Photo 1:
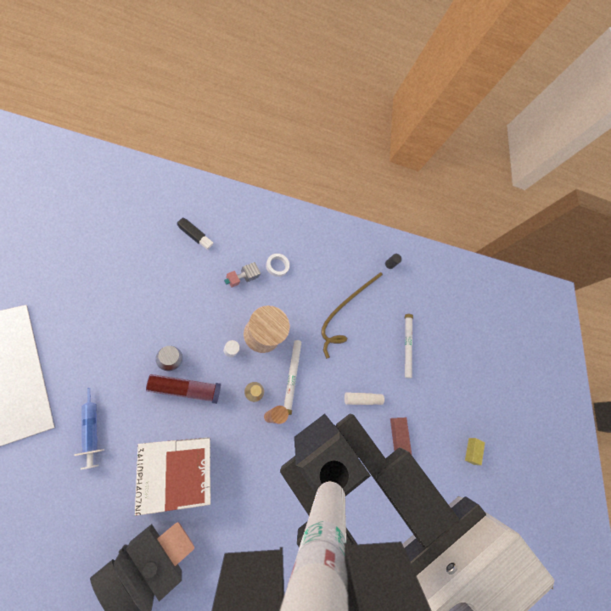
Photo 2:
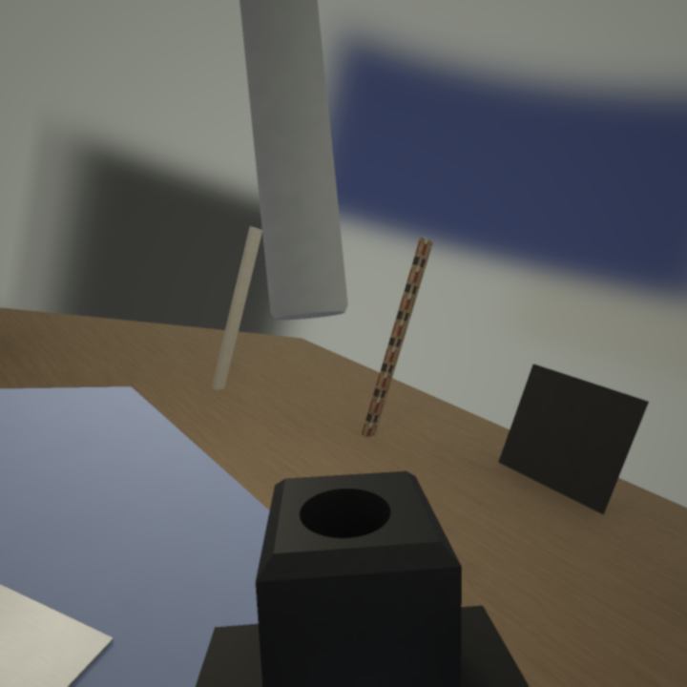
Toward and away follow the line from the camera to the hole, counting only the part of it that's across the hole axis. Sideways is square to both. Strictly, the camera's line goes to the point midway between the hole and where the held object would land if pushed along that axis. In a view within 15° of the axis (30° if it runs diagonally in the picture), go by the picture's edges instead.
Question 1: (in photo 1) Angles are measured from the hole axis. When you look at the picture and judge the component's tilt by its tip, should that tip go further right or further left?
The tip should go further left.

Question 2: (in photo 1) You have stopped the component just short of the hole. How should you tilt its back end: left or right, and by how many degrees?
Right, 5°

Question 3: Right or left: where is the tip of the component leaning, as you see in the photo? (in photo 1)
right

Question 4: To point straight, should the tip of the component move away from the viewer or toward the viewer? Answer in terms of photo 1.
toward

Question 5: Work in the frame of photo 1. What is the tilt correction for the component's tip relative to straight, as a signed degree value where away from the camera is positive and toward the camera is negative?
-8°

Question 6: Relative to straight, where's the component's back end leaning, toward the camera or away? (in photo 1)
It's leaning toward the camera.

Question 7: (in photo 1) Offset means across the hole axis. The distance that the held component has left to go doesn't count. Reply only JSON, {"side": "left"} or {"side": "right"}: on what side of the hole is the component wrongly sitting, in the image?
{"side": "left"}

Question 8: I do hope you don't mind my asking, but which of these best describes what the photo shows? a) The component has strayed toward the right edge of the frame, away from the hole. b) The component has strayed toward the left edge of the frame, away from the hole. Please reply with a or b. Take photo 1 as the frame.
b

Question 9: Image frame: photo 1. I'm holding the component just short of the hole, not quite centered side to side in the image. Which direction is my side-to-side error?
Leftward.

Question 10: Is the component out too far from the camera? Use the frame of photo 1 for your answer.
No
